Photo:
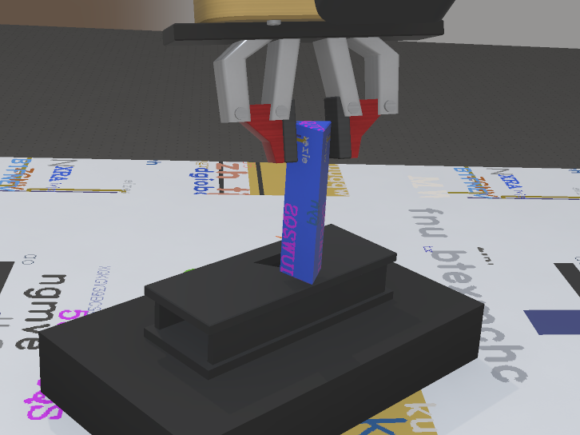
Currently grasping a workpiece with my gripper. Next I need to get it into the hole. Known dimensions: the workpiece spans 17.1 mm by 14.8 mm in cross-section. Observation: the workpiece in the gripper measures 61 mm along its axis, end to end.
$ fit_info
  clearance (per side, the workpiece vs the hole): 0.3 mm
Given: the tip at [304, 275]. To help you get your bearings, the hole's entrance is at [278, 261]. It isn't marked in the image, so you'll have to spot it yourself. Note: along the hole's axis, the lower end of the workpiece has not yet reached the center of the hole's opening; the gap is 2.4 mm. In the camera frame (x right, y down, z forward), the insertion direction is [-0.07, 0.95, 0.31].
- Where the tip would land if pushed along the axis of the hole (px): [304, 281]
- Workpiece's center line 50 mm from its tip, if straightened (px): [311, 154]
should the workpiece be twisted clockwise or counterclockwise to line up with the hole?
counterclockwise
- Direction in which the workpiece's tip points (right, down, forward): [-0.08, 0.96, 0.26]
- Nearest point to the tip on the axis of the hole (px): [278, 255]
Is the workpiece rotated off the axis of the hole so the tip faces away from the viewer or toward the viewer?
Toward
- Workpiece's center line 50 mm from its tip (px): [312, 152]
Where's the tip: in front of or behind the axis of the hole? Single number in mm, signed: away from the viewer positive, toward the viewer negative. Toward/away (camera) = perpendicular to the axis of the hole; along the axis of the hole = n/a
-17.2
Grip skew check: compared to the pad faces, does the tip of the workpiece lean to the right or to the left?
Left
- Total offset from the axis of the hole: 20.2 mm
